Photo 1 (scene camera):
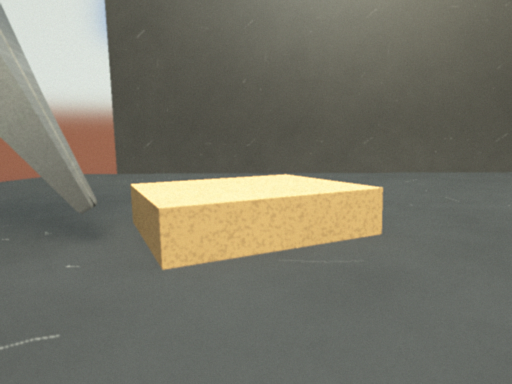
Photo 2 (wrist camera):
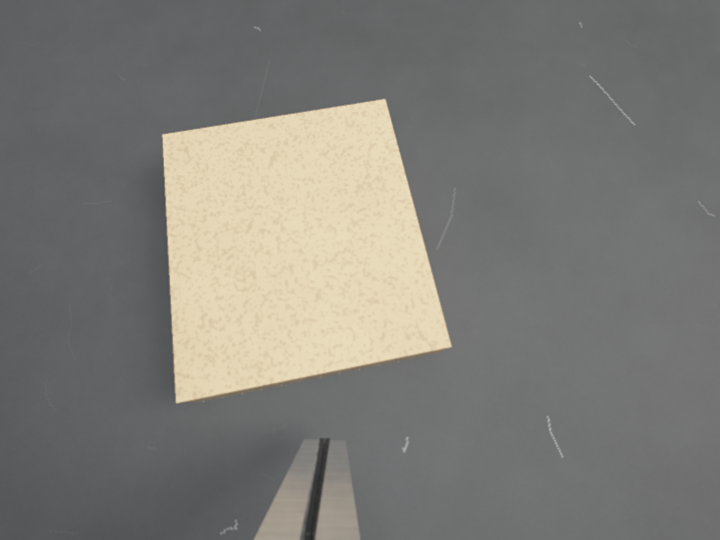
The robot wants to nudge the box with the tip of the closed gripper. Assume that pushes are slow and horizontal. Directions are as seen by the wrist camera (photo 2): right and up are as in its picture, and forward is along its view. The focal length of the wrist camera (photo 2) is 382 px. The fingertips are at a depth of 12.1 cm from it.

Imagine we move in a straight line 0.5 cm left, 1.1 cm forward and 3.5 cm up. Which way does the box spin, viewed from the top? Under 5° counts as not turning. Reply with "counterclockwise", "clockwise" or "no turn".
no turn
